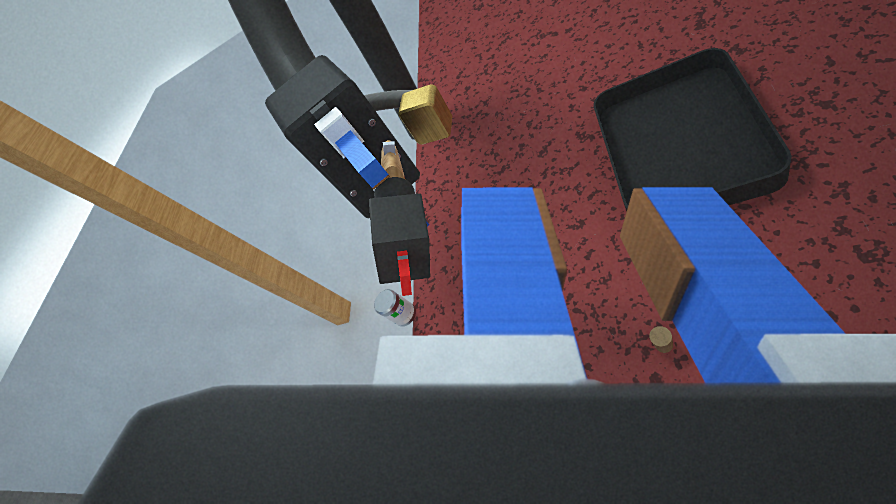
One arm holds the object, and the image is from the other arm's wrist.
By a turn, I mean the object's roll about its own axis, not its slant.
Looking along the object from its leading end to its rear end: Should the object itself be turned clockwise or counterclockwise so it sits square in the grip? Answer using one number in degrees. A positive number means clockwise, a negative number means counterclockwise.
-26
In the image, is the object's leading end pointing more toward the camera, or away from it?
toward
